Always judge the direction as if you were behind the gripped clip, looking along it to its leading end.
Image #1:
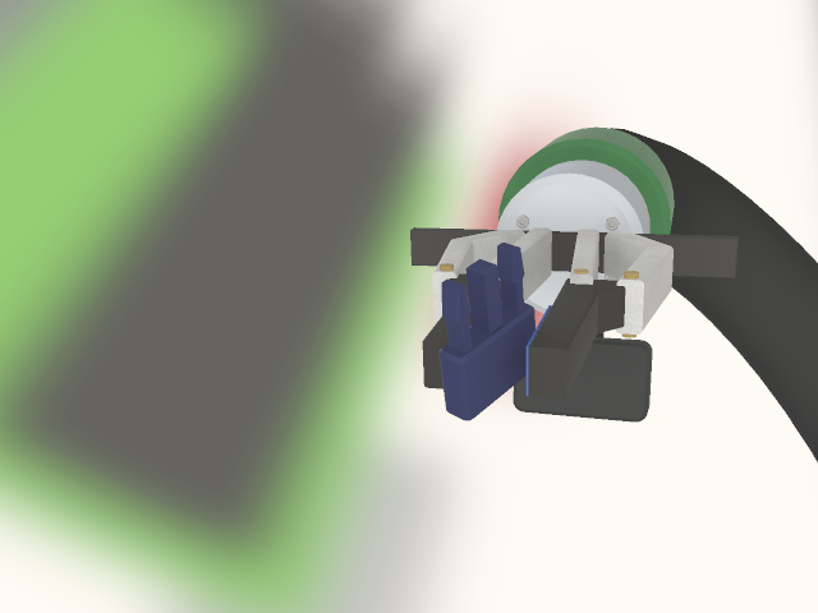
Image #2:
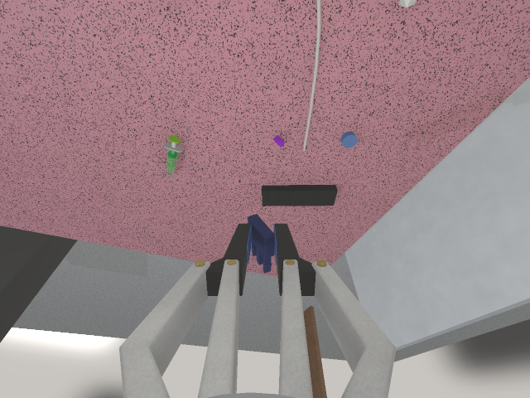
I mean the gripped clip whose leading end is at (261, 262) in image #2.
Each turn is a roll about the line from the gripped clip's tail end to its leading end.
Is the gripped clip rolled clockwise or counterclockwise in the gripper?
counterclockwise
